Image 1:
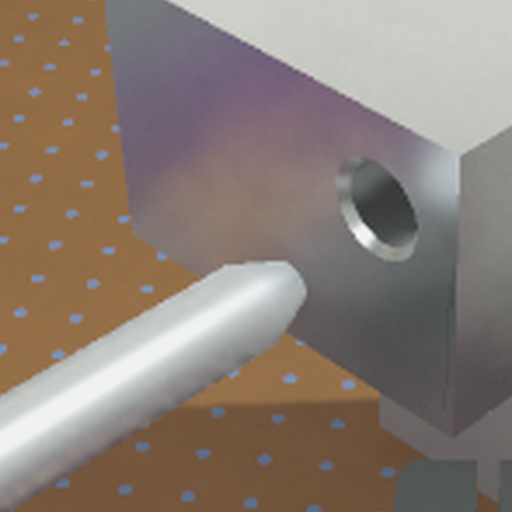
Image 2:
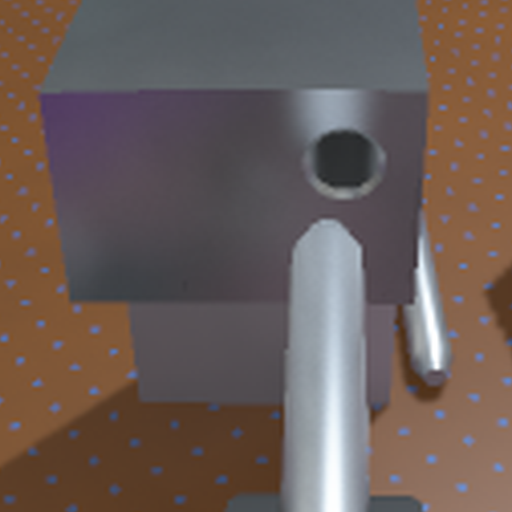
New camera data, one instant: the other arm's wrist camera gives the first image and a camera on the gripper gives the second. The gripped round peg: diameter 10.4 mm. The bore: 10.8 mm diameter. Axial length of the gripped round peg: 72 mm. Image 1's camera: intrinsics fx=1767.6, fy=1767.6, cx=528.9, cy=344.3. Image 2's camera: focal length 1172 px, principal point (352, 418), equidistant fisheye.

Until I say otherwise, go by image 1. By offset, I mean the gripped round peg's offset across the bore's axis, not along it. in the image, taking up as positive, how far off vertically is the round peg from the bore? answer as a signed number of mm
-2.0 mm
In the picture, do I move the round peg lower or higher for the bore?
Move it higher in the picture.
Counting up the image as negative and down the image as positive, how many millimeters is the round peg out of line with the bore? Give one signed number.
+2.0 mm
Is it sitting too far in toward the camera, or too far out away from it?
Too far out away from it
